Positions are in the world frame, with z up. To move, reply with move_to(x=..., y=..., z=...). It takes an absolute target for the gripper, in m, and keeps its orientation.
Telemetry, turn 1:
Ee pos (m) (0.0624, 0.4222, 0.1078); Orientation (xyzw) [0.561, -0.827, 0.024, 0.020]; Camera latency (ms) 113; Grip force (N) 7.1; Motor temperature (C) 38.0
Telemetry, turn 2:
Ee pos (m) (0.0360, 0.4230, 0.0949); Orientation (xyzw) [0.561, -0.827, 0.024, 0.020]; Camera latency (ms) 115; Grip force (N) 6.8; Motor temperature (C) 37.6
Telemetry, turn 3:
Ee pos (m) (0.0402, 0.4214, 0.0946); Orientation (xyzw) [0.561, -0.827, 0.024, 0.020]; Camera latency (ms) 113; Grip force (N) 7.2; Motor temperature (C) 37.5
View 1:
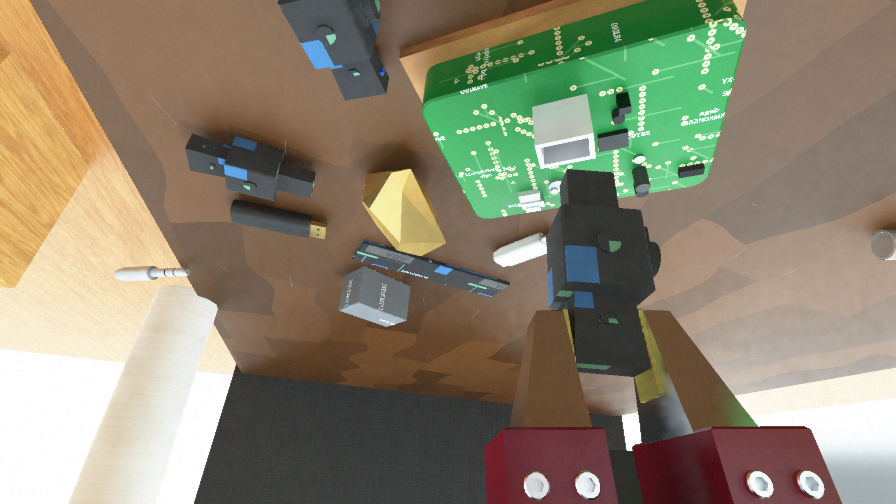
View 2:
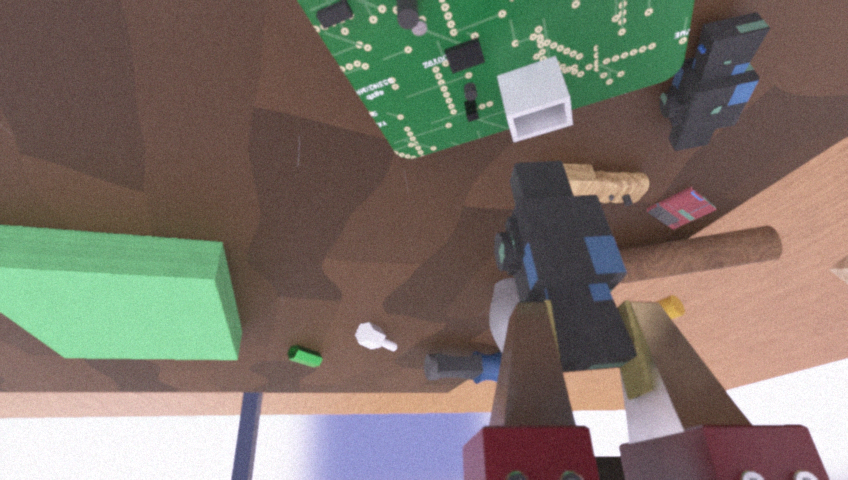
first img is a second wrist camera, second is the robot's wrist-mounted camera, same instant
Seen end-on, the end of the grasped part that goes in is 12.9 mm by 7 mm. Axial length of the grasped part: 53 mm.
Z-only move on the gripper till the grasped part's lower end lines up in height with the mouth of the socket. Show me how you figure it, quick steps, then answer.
Now at (0.0402, 0.4214, 0.0946)
Move by (0.0000, 0.0000, -0.0139)
x: 0.0402 + 0.0000 = 0.0402
y: 0.4214 + 0.0000 = 0.4214
z: 0.0946 - 0.0139 = 0.0807
Answer: move_to(x=0.0402, y=0.4214, z=0.0807)
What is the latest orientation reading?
[0.561, -0.827, 0.024, 0.020]
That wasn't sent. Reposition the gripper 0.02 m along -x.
move_to(x=0.0202, y=0.4214, z=0.0946)
